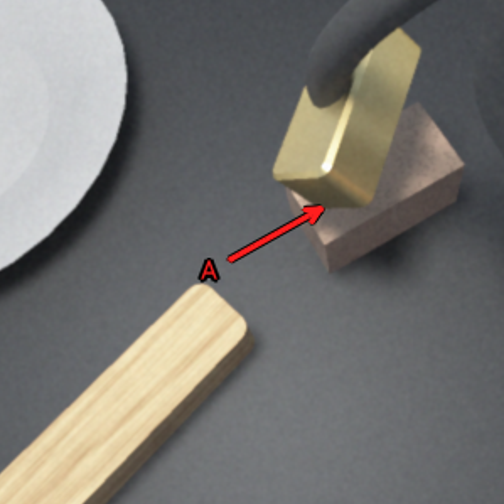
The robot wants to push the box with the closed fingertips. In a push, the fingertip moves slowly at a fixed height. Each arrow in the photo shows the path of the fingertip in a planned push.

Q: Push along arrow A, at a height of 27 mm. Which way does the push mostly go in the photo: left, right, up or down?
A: right

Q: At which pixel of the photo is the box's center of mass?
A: [373, 188]

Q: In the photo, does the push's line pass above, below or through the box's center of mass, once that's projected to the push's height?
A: Through it

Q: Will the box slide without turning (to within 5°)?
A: Yes
